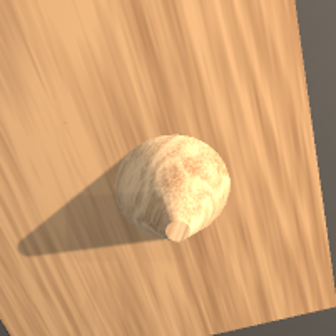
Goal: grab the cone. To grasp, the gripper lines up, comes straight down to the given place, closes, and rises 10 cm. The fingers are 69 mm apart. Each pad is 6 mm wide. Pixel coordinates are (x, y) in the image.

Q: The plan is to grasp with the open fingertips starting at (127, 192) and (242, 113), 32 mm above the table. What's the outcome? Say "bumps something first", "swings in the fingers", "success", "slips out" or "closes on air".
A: closes on air
